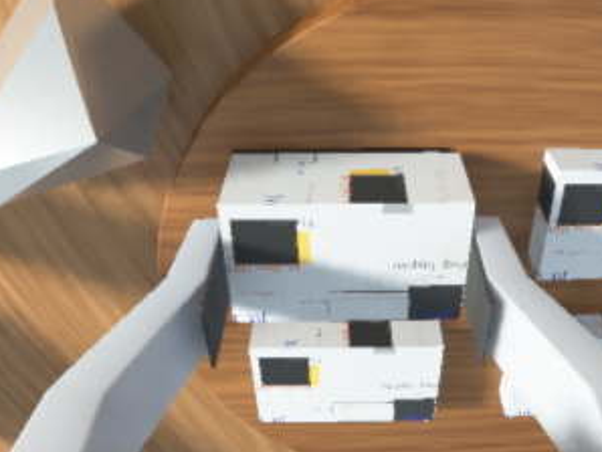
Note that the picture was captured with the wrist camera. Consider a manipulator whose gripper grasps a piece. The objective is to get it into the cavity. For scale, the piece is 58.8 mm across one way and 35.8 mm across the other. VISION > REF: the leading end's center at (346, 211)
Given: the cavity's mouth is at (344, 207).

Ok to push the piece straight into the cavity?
Yes. It's lined up and straight, so guide it straight in.
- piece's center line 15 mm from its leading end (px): (346, 243)
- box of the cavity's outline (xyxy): [231, 147, 457, 260]
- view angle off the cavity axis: 33 deg
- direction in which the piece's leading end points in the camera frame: [-0.01, -0.54, 0.84]
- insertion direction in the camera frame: [-0.01, -0.54, 0.84]
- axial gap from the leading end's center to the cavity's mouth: 2.5 mm
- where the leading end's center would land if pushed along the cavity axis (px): (346, 206)
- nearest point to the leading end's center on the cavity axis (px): (344, 212)
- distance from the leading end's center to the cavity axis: 0.4 mm
